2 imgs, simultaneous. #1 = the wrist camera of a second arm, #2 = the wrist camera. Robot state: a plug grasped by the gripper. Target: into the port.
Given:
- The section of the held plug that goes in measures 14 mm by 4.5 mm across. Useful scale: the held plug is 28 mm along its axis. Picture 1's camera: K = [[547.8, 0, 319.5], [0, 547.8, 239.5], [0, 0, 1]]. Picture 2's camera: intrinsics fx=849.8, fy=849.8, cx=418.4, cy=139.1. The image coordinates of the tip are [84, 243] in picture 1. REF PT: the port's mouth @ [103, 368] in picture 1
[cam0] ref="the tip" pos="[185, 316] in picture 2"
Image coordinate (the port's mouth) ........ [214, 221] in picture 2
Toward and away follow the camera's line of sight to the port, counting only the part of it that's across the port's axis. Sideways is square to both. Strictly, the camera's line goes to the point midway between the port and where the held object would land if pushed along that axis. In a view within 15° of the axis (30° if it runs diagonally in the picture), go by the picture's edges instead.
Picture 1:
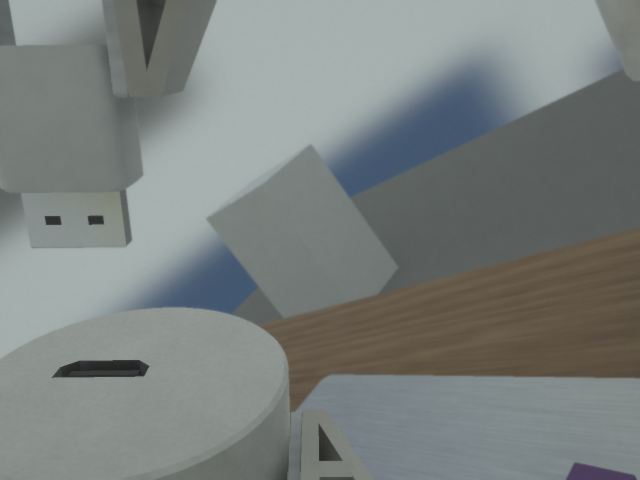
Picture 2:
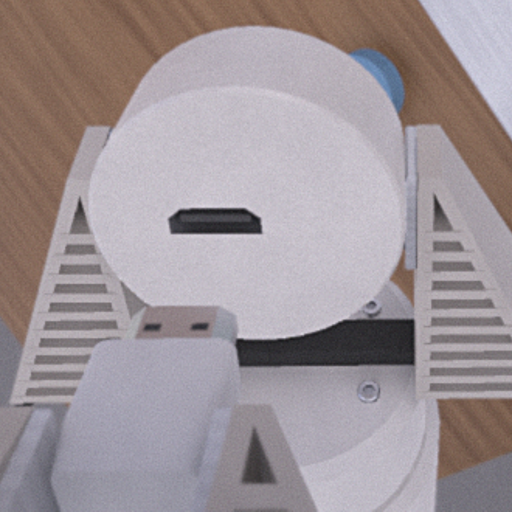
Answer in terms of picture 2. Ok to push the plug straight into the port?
Yes. It's lined up and straight, so guide it straight in.
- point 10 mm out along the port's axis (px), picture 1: [95, 312]
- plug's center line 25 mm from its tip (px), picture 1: [59, 70]
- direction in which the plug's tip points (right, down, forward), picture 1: [0.01, 0.95, 0.31]
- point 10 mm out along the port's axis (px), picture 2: [202, 262]
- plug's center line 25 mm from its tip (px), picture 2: [137, 474]
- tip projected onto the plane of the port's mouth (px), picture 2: [214, 221]
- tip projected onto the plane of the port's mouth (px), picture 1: [103, 368]
